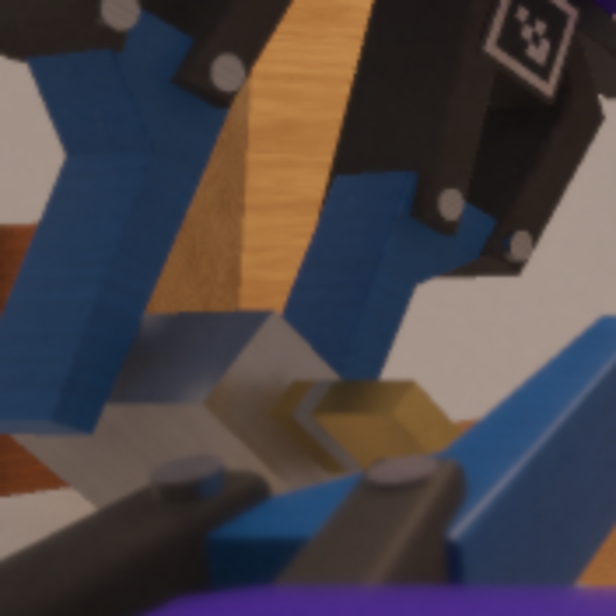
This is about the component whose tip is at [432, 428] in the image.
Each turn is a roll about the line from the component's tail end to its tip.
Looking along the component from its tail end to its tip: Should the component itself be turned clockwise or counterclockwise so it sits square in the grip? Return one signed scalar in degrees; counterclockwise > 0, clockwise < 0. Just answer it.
-19

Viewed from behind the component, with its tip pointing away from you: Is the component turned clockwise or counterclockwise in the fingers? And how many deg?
counterclockwise, 19°
